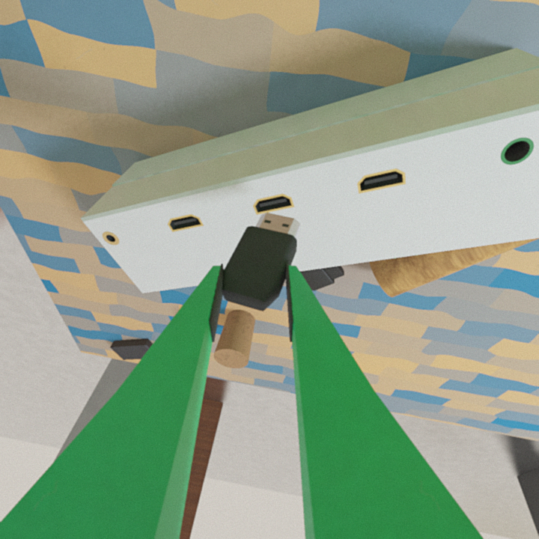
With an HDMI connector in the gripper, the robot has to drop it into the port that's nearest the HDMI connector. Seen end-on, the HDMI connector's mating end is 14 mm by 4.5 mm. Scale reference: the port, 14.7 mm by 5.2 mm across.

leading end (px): (280, 219)
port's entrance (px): (272, 203)
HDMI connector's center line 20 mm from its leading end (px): (260, 264)
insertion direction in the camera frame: [0.14, -0.68, 0.72]
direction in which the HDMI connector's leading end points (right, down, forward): [0.33, -0.77, 0.54]
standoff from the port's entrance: 19.3 mm
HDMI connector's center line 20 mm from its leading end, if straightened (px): (273, 257)
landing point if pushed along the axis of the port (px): (286, 191)

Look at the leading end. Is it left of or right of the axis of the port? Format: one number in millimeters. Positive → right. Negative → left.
4.2

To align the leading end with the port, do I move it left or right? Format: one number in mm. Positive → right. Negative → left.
-4.2

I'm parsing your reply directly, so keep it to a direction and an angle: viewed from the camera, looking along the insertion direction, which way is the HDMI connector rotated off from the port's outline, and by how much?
clockwise 17.8°

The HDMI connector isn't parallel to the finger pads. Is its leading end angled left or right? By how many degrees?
19.5 deg right

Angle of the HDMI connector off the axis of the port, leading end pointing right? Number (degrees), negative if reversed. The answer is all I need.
9.6

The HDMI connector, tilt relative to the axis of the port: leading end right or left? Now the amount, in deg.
9.6 deg right

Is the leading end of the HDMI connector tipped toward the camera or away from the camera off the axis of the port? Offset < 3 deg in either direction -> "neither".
toward

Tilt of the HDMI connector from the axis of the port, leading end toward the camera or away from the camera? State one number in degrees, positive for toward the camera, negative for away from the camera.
12.7

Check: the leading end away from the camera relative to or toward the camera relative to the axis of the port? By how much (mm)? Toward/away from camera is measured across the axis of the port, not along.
6.9 mm toward

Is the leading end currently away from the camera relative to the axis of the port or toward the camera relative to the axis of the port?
toward
